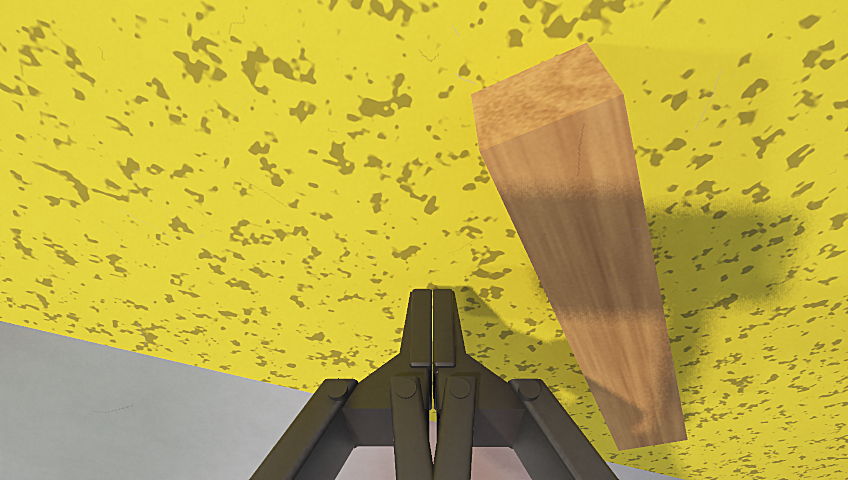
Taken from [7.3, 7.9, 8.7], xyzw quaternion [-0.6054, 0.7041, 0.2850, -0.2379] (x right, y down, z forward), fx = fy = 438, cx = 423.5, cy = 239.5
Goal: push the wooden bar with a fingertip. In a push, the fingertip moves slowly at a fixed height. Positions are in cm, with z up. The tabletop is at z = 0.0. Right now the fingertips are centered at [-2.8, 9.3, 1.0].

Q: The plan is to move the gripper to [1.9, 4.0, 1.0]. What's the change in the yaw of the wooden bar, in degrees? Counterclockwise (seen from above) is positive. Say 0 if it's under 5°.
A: -27

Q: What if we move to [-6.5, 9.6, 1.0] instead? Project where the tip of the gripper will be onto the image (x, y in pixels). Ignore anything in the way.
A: [439, 378]
